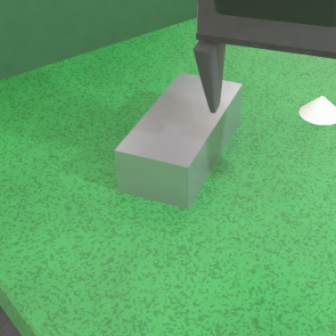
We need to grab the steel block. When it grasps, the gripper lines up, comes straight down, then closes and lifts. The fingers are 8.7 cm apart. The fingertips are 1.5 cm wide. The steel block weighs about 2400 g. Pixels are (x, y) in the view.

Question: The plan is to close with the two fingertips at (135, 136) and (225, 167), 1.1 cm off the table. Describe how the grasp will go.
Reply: It swings in the fingers, since they grip too far from its center of mass.
